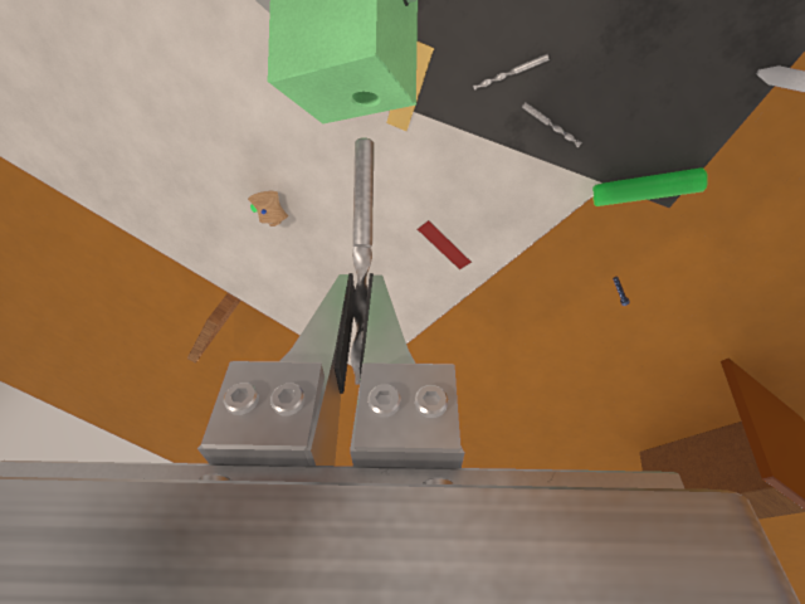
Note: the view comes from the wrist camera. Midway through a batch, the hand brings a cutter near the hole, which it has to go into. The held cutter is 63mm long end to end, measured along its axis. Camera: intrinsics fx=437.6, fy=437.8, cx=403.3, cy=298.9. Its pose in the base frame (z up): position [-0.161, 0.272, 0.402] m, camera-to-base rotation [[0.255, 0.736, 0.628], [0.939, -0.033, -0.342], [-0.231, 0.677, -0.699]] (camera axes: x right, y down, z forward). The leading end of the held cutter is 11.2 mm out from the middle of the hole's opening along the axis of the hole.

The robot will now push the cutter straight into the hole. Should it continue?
Yes. It's lined up and straight, so push it straight in.
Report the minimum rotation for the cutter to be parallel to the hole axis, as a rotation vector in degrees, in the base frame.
[0, 0, 0]
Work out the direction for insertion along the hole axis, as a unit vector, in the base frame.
[-0.69, 0.02, -0.72]
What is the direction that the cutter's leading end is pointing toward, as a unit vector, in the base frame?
[-0.69, 0.02, -0.72]
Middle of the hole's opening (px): (365, 99)
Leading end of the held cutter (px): (364, 141)
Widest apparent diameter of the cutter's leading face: 16 px
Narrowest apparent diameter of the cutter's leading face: 7 px
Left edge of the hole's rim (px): (352, 98)
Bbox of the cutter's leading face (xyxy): [356, 137, 372, 144]
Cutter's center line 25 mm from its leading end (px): (362, 235)
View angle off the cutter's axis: 67°
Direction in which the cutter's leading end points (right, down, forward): [0.01, -1.00, 0.07]
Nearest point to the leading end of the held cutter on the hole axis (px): (364, 141)
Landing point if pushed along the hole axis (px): (365, 99)
